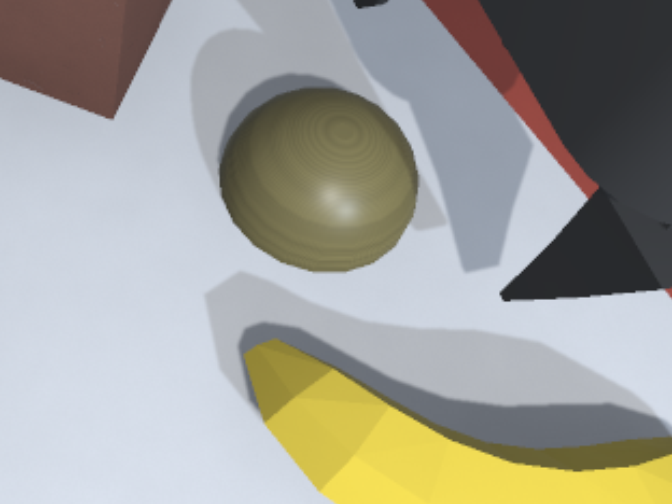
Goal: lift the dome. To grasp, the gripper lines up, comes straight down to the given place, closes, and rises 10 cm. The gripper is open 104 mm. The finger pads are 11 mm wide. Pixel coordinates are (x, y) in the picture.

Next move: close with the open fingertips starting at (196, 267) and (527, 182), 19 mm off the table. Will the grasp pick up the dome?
No
